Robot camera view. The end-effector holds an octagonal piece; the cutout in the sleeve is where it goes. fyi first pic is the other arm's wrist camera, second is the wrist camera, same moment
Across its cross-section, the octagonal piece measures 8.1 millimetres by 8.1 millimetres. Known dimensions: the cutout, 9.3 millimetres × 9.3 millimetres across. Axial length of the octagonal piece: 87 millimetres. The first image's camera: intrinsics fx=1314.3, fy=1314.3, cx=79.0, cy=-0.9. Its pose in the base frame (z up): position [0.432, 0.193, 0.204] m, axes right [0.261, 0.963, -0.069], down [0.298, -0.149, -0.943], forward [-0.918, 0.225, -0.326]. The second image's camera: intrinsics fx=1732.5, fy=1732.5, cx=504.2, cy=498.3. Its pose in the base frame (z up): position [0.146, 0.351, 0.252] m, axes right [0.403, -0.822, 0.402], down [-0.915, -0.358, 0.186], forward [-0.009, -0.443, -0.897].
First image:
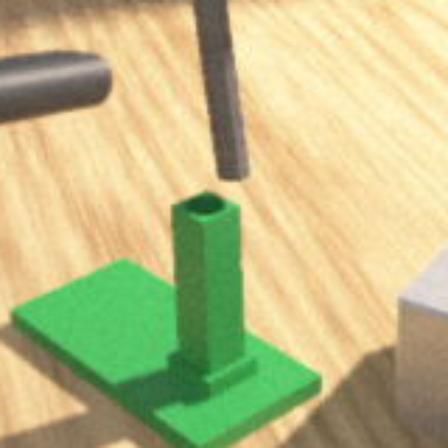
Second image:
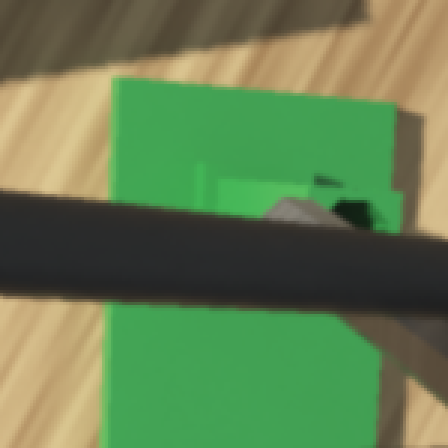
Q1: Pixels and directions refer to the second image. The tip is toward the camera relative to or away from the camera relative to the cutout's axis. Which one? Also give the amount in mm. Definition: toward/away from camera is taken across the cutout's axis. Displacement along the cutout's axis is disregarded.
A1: toward, 9 mm
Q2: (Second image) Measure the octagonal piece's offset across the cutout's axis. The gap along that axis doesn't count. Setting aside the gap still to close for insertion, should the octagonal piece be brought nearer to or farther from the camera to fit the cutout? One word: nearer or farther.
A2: farther
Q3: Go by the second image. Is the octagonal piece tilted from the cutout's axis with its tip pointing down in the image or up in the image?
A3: up
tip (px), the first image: [234, 176]
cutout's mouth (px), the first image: [205, 205]
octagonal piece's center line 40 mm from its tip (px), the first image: [211, 17]
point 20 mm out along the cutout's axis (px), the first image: [202, 129]
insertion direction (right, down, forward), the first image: [0.07, 0.94, 0.33]
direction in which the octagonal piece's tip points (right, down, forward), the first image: [0.16, 0.97, 0.20]
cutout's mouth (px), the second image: [353, 239]
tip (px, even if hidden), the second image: [292, 231]
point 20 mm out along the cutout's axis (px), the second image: [412, 248]
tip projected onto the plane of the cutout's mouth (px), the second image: [280, 230]
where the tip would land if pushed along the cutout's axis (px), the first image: [234, 194]
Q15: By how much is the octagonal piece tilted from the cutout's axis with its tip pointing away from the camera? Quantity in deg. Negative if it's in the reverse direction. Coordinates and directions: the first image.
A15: -7
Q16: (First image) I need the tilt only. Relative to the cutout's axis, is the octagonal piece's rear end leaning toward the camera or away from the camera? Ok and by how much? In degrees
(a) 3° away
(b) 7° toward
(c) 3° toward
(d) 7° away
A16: d
